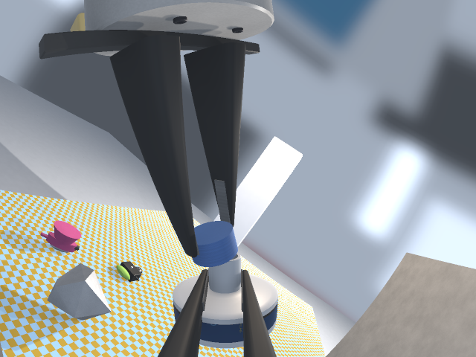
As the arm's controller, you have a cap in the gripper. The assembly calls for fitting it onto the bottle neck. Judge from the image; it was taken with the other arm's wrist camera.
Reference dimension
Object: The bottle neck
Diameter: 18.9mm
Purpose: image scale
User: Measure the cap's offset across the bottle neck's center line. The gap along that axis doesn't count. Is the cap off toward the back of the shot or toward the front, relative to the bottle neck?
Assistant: Toward the front
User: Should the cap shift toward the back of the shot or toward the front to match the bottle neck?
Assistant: Toward the back
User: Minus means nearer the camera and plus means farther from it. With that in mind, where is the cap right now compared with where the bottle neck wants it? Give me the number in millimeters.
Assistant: -8 mm
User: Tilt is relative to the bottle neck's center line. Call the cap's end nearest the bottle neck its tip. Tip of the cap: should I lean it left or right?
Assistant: Left.
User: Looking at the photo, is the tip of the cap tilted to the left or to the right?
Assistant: To the right.
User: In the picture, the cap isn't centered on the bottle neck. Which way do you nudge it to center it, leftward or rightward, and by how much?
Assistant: Rightward, 5 mm
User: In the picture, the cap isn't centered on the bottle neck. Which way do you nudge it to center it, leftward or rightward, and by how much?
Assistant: Rightward, 5 mm
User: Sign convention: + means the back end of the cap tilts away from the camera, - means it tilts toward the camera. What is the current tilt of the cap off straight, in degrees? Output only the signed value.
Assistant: -13
